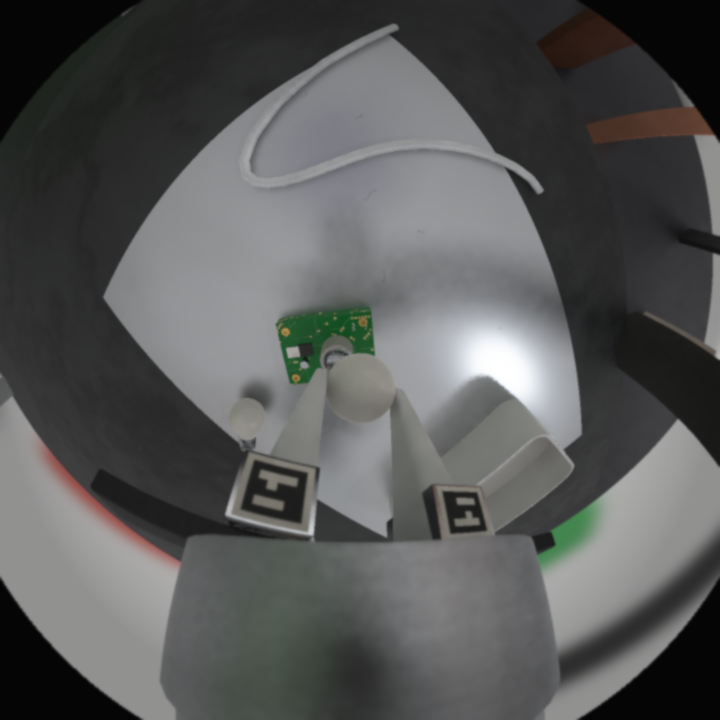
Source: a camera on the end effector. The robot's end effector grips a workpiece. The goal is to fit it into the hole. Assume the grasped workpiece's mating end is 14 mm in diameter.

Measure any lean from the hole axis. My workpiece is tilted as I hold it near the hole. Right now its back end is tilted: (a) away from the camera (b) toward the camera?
b

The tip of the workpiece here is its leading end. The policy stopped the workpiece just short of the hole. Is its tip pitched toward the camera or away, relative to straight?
Its tip is pitched away from the camera.

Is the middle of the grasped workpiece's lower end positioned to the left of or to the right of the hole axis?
Right

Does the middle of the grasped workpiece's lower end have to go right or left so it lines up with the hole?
Left

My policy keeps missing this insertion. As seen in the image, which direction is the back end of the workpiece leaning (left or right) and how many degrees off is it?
Right, 16 degrees

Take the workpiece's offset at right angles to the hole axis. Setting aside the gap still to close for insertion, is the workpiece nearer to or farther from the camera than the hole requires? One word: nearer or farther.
nearer

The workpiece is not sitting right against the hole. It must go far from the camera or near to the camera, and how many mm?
Far from the camera, by 6.6 mm.
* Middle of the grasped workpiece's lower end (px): (339, 360)
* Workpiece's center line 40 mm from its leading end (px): (368, 399)
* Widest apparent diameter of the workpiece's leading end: 27 px
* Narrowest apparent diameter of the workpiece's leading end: 24 px
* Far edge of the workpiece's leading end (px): (339, 372)
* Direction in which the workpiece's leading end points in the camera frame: [-0.34, -0.36, 0.87]
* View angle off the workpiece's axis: 27°
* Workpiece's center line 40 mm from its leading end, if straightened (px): (337, 409)
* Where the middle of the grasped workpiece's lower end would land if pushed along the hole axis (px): (340, 350)
